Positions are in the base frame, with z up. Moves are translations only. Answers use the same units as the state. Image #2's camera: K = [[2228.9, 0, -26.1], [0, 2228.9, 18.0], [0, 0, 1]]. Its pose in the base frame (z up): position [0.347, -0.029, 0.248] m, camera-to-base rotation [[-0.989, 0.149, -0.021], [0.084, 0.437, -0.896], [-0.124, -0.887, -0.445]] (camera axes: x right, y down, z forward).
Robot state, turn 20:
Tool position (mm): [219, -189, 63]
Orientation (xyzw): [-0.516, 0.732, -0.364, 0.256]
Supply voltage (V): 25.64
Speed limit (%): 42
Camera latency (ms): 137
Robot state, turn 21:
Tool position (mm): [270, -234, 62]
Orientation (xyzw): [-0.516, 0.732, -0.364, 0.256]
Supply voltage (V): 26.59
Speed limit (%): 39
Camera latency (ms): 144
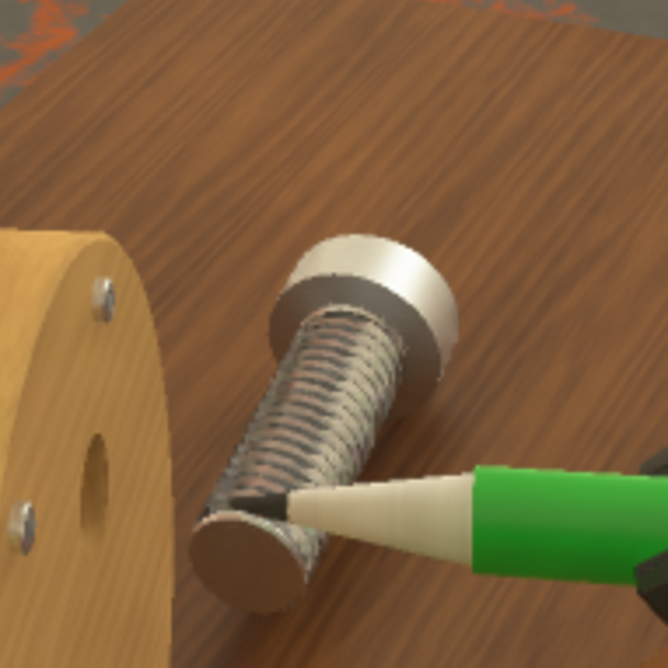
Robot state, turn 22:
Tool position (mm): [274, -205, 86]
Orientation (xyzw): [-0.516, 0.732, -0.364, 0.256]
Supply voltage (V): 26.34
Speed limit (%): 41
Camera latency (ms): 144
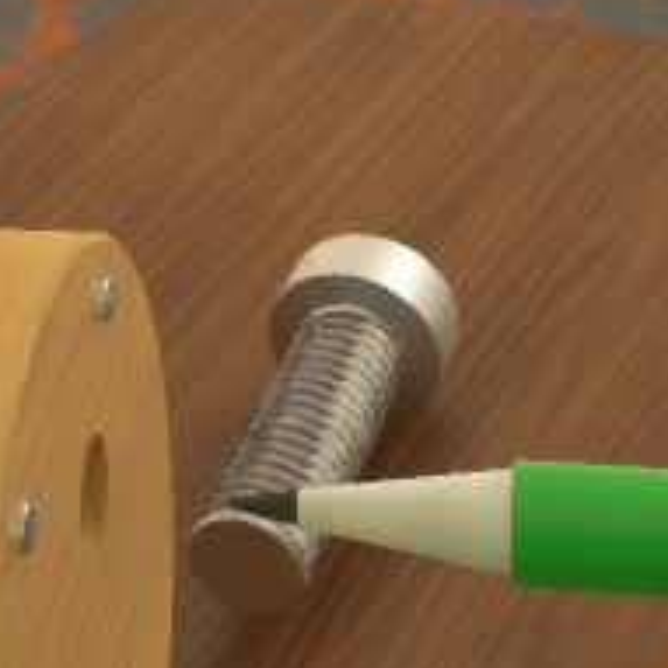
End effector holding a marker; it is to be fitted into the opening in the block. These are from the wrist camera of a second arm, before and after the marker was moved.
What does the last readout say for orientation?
[-0.516, 0.732, -0.364, 0.256]
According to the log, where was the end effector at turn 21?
[270, -234, 62]
